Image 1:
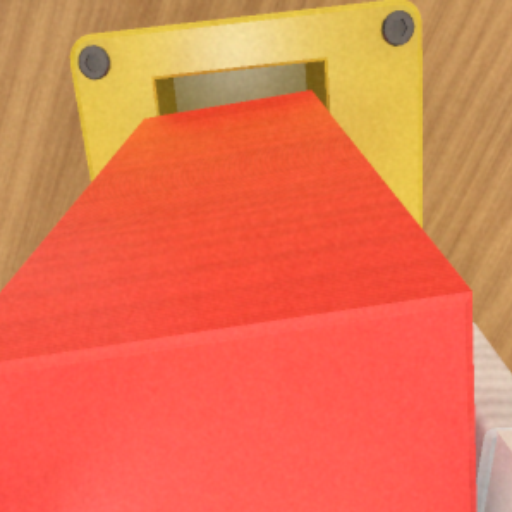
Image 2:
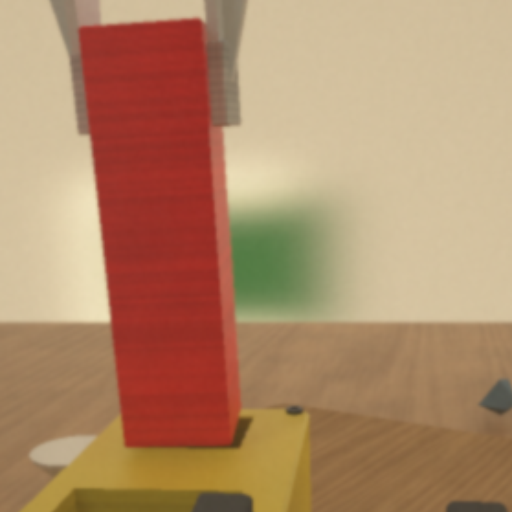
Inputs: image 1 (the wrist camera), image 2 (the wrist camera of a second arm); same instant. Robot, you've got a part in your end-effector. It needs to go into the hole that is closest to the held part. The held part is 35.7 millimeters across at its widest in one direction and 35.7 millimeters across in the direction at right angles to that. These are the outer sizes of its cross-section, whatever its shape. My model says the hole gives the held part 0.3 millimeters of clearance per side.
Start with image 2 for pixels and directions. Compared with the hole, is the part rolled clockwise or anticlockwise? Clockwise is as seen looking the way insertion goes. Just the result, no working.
anticlockwise

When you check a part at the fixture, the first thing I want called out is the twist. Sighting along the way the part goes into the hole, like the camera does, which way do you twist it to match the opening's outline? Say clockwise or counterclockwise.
clockwise

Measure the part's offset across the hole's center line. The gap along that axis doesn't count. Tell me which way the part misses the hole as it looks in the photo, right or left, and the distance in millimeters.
Left, 3.5 millimeters

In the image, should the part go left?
No

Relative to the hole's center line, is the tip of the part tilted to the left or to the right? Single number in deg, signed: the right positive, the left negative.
1

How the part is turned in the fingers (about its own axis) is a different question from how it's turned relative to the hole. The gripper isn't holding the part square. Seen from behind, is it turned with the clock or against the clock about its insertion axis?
It's turned against the clock.

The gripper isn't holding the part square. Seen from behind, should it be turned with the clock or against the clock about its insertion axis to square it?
It should be turned with the clock.

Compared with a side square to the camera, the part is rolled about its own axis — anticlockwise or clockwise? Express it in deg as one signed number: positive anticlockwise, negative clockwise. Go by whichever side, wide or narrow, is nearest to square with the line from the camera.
-11

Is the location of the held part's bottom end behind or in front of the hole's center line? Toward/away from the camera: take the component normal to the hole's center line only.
in front

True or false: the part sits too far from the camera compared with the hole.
False

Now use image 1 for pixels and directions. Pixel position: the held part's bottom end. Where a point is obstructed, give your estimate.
[240, 189]

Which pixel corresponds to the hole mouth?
[247, 159]

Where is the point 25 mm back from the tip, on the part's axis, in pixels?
[240, 216]

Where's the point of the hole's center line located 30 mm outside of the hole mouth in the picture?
[249, 179]

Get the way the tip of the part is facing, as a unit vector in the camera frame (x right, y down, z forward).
[0.00, -0.47, 0.89]

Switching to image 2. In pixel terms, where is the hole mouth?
[196, 430]

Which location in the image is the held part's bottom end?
[186, 428]

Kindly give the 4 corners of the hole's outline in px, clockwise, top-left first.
[159, 416], [253, 416], [238, 448], [133, 447]

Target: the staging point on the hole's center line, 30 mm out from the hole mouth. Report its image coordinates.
[191, 349]

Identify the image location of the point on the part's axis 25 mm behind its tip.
[180, 359]

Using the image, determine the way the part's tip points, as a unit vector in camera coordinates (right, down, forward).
[0.06, 0.96, 0.29]

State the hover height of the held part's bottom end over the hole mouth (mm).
2.8

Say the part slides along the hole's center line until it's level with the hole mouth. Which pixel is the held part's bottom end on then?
[186, 435]

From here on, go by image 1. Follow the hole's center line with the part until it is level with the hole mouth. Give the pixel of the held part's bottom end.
[240, 187]
